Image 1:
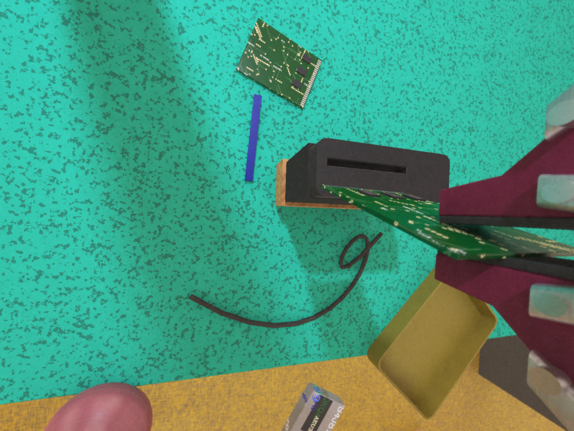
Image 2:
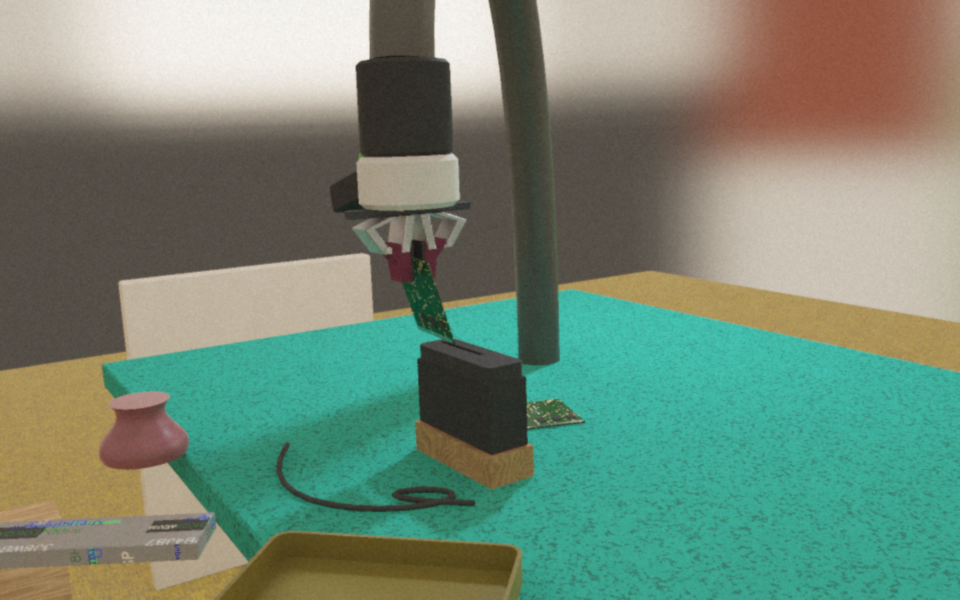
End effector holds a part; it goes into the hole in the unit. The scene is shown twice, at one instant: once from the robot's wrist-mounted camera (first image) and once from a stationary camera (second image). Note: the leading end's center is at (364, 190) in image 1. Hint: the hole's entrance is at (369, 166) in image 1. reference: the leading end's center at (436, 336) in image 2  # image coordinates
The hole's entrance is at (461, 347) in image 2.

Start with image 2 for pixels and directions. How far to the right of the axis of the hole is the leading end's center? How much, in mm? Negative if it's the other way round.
-19

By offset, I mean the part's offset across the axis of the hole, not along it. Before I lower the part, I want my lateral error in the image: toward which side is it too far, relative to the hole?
The left.

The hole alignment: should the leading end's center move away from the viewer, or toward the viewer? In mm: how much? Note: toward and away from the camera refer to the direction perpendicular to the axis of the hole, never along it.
0 mm

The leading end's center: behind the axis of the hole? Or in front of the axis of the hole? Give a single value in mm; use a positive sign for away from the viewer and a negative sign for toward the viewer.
0

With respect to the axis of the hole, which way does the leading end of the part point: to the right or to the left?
right

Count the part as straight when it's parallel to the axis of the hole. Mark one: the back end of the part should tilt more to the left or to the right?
right

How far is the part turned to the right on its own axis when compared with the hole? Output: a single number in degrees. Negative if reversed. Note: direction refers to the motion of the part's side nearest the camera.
-1

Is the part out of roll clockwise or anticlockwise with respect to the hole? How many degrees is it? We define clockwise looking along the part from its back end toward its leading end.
1° clockwise

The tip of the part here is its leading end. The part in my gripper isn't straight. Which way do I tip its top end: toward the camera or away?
Away from the camera.
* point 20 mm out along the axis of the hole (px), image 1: (394, 158)
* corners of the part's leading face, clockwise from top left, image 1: (322, 184), (402, 192), (401, 195), (321, 187)
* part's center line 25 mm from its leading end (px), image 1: (399, 203)
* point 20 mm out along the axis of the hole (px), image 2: (460, 323)
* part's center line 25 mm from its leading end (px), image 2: (426, 308)
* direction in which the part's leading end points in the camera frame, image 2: [0.28, 0.88, 0.39]
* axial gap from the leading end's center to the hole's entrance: 10 mm
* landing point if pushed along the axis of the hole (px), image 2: (437, 348)
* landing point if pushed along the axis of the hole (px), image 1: (354, 192)
